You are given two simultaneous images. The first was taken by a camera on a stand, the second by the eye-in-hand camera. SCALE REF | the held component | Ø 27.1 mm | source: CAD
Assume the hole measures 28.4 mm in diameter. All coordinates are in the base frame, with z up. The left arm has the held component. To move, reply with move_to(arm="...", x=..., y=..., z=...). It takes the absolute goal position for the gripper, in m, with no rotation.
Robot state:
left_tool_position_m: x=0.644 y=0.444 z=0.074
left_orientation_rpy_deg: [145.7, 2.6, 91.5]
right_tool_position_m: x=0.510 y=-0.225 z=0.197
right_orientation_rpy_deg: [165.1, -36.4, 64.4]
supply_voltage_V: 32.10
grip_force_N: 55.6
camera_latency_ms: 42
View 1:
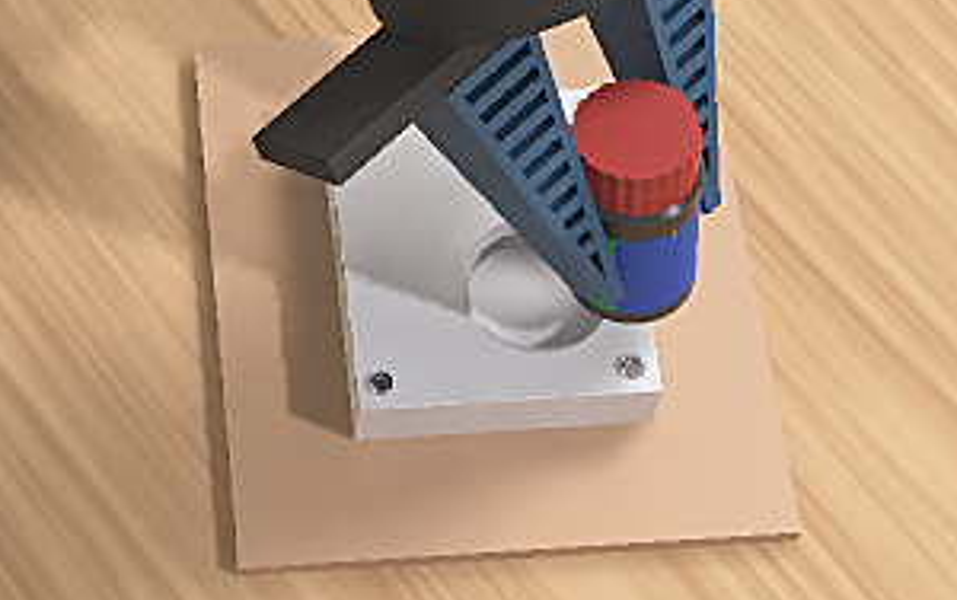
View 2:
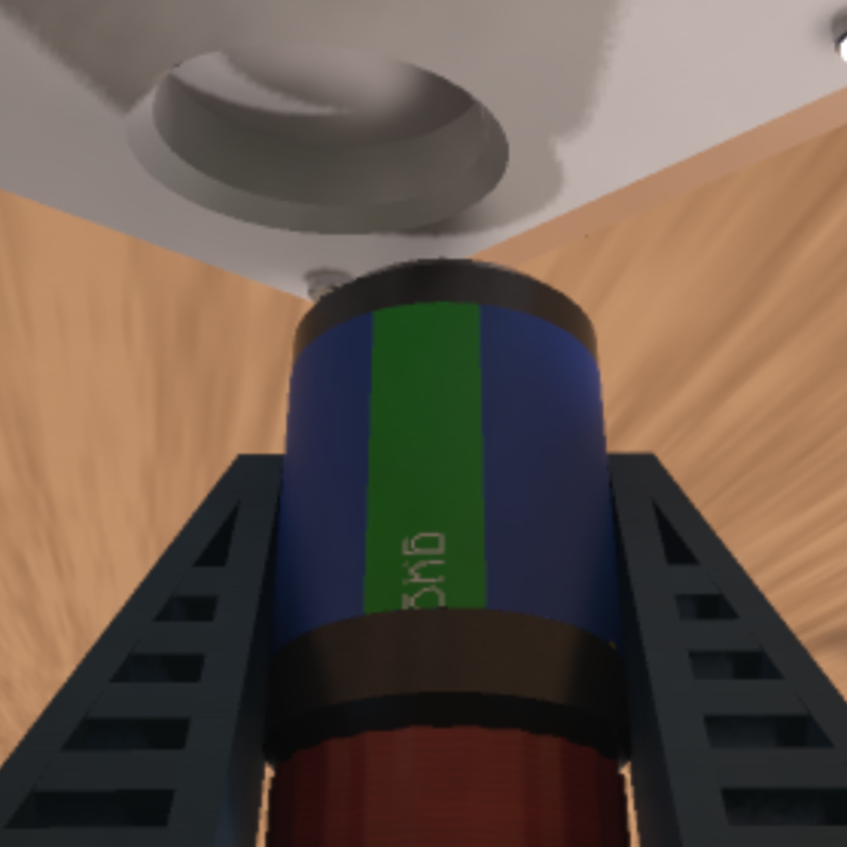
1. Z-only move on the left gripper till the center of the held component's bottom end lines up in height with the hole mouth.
move_to(arm="left", x=0.644, y=0.444, z=0.064)
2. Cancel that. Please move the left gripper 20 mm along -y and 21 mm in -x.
move_to(arm="left", x=0.623, y=0.424, z=0.074)
